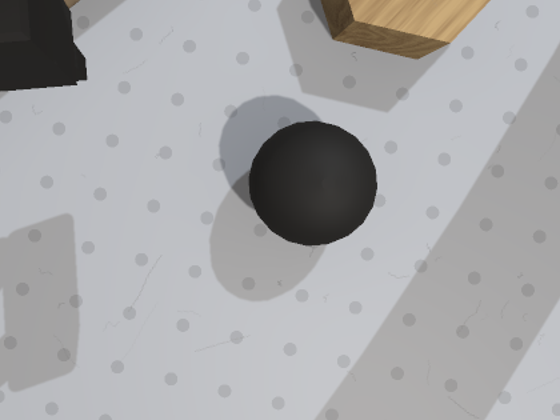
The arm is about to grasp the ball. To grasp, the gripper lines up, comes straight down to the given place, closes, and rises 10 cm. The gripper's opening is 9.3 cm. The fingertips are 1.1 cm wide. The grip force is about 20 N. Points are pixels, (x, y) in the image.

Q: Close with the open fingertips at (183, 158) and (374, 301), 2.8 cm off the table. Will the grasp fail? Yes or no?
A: Yes
